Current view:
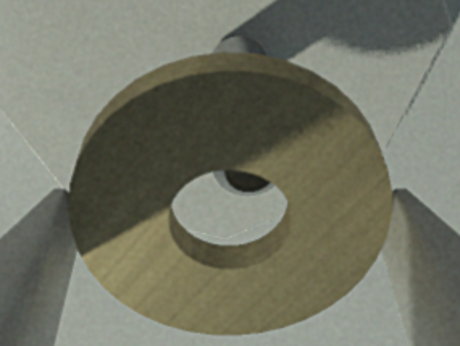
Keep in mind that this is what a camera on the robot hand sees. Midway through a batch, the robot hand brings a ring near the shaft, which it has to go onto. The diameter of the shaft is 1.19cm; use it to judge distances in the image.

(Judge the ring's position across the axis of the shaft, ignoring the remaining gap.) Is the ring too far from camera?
No

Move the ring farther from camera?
Yes

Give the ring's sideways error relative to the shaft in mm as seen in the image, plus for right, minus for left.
-3 mm
